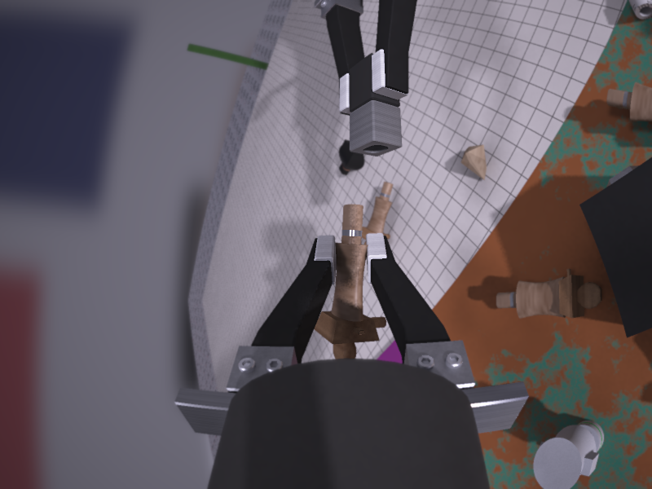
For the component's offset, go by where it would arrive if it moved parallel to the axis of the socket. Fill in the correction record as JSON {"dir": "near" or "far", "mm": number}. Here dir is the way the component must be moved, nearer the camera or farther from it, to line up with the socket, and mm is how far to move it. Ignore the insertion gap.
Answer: {"dir": "near", "mm": 8.0}
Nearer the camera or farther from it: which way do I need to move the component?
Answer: Nearer the camera.
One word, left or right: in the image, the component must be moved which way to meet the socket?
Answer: right
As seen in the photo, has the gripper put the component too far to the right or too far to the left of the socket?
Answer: It has put it too far to the left.
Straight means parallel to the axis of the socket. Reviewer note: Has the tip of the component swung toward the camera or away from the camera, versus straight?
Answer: The tip has swung 3.2° toward the camera.
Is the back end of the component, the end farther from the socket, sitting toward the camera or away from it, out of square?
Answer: Away from it
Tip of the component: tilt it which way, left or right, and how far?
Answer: 3.1° to the left
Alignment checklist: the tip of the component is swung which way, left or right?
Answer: right
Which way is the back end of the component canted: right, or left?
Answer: It's canted left.
